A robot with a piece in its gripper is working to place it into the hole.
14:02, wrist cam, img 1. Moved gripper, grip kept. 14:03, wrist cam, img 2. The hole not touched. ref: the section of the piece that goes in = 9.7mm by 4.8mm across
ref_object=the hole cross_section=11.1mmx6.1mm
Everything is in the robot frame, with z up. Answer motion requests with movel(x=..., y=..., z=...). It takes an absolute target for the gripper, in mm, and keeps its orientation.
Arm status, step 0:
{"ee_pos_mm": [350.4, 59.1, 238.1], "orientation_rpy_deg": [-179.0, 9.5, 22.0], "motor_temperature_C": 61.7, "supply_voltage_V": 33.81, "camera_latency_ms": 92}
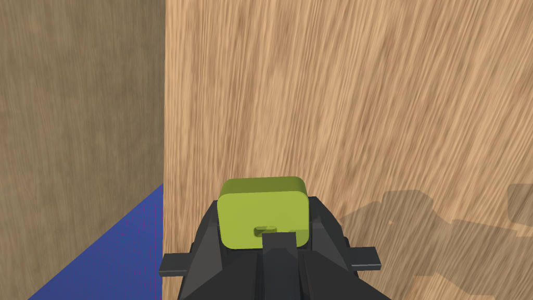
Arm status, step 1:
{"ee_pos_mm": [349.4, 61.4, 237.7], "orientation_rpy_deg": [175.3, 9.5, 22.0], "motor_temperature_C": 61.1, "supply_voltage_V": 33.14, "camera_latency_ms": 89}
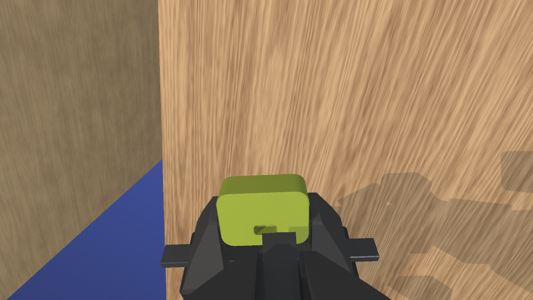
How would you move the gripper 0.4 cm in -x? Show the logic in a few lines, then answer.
Now at [349.4, 61.4, 237.7]
Move by [-4.0, 0.0, 0.0]
x: 349.4 - 4.0 = 345.4
y: 61.4 + 0.0 = 61.4
z: 237.7 + 0.0 = 237.7
So: movel(x=345.4, y=61.4, z=237.7)
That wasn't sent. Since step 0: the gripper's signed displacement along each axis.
[-1.0, 2.3, -0.4]
